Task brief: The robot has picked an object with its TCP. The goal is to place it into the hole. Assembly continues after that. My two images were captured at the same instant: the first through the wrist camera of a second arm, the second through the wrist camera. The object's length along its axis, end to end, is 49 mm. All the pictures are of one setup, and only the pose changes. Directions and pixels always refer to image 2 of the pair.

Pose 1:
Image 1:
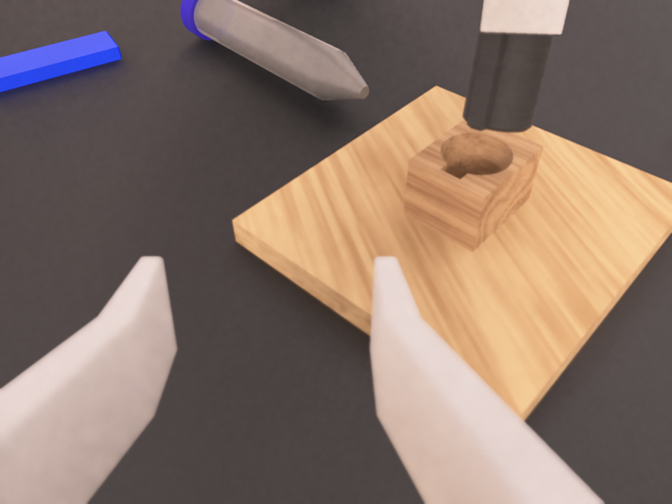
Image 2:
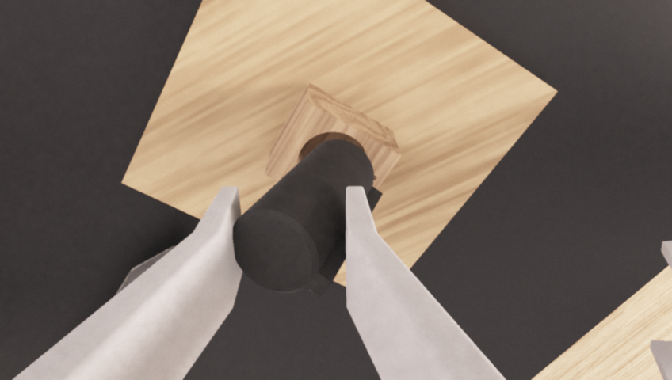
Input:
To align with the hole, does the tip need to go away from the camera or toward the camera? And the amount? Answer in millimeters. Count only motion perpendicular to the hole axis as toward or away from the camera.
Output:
Away, 3.9 mm
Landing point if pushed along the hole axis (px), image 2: (339, 154)
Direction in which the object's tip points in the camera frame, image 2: [0.32, -0.40, 0.86]
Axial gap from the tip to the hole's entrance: 13.2 mm

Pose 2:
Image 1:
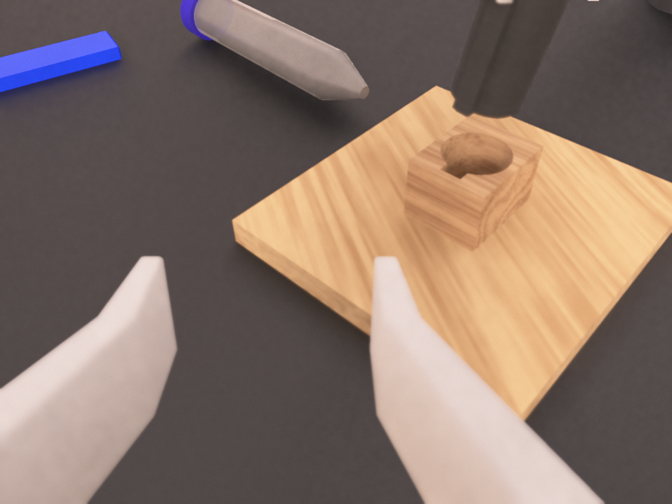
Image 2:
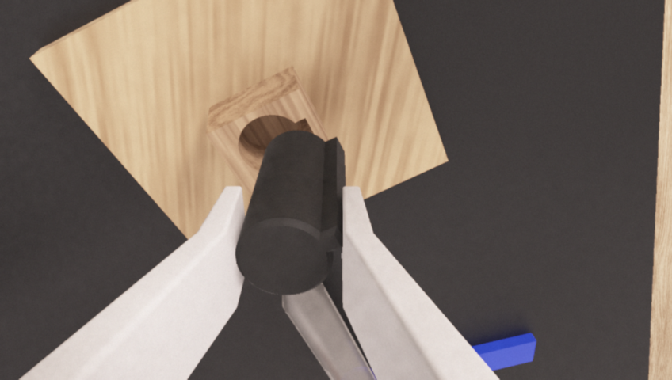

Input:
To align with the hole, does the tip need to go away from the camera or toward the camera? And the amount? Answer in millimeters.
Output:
Away, 7.7 mm
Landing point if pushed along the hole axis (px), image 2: (291, 122)
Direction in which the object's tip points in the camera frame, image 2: [0.00, -0.50, 0.87]
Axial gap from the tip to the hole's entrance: 26.6 mm

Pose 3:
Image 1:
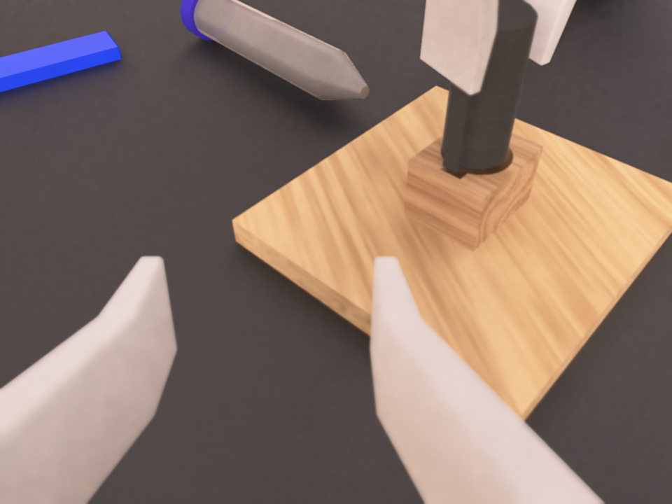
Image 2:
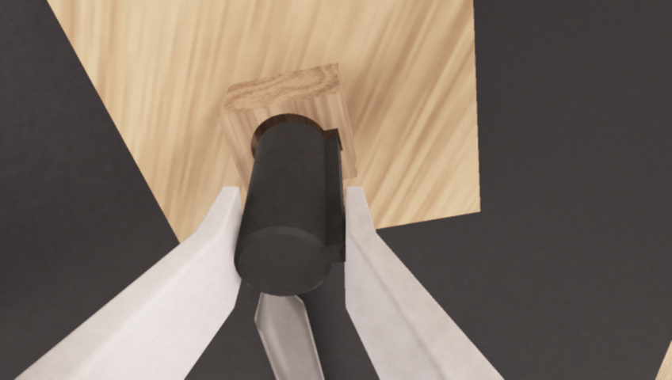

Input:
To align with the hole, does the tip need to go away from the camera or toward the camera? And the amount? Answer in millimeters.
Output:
Toward, 0.6 mm
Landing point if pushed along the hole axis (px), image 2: (293, 150)
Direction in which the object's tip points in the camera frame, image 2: [-0.03, -0.58, 0.81]
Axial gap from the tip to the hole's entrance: 0.2 mm
